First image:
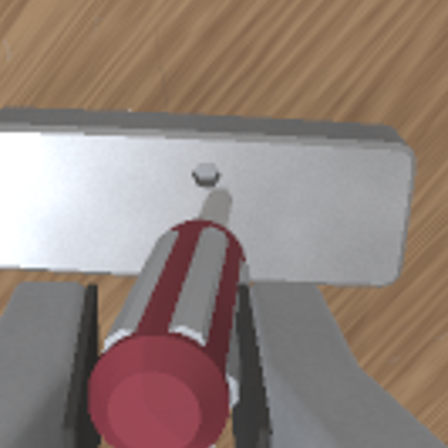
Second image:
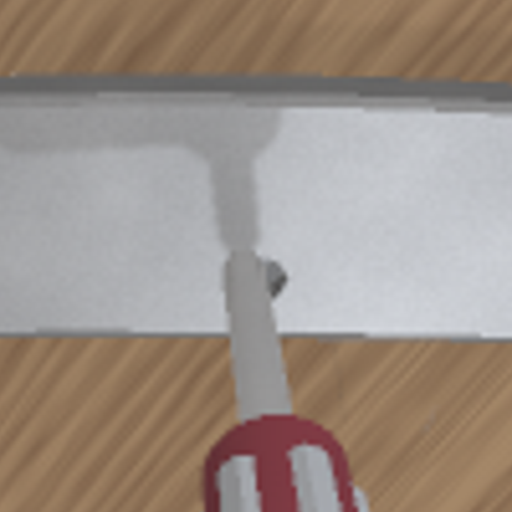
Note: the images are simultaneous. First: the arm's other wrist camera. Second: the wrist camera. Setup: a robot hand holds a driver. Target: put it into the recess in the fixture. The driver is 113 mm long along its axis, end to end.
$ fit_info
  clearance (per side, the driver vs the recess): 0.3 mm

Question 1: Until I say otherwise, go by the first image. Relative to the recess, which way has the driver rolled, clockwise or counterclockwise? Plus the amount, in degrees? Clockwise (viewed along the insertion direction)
Unclear from this view: somewhere between 20.0° clockwise and 10.0° counterclockwise. A closer look or another angle would help.
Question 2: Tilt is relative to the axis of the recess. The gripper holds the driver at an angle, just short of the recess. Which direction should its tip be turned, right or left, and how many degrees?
Left, 4.2 degrees
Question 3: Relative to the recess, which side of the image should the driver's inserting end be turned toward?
Left
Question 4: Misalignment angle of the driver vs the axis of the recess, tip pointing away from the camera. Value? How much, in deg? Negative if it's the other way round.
7.1
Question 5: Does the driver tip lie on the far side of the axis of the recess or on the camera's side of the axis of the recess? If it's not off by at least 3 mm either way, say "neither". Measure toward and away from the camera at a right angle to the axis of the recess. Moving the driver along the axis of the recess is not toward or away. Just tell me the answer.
far side
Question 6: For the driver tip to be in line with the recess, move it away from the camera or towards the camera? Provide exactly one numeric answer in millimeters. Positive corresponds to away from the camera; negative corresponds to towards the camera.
-4.0
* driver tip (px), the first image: x=219, y=198
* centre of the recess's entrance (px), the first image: x=206, y=175
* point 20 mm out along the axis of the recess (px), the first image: x=206, y=202
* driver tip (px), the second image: x=243, y=266
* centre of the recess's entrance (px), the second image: x=265, y=279
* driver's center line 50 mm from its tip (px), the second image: x=271, y=451
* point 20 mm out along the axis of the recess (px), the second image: x=265, y=324
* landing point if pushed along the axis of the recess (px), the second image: x=243, y=255
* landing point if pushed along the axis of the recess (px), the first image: x=219, y=190
